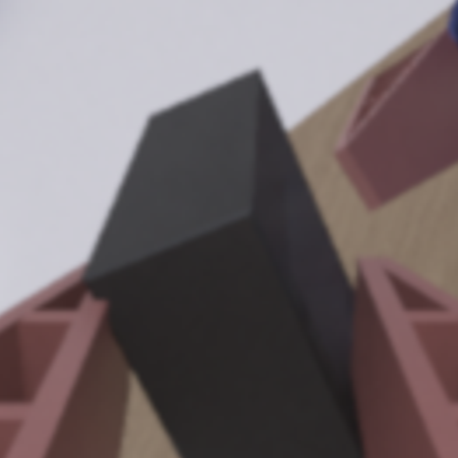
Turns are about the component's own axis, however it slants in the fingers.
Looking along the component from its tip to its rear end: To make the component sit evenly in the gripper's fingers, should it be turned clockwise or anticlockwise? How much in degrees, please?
anticlockwise, 24°

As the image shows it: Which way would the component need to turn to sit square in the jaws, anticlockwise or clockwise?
clockwise

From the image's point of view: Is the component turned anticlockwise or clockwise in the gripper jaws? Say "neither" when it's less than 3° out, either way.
anticlockwise
